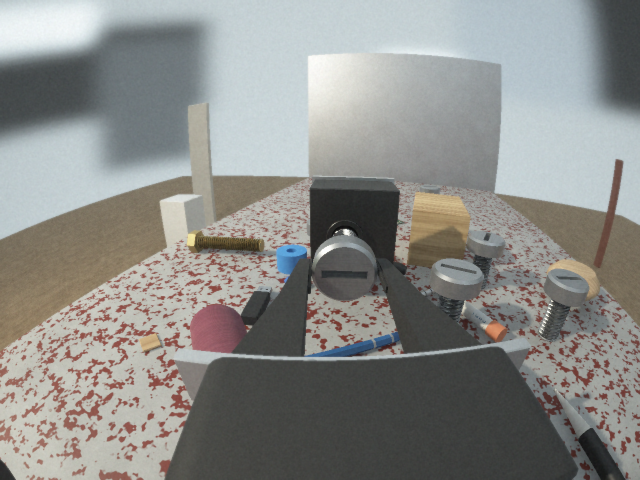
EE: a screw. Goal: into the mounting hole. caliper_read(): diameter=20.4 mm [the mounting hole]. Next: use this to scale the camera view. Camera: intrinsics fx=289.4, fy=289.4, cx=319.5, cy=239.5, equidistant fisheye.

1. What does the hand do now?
It's lined up and straight, so push it straight in.
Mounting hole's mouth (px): (344, 238)
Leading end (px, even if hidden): (344, 241)
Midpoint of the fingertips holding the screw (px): (343, 260)
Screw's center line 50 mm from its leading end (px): (344, 272)
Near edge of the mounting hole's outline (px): (345, 225)
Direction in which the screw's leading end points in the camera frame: [0.08, -0.36, 0.93]
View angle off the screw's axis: 21°
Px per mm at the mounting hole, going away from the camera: 1.2
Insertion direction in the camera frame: [0.09, -0.36, 0.93]
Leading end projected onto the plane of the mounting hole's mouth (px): (344, 238)
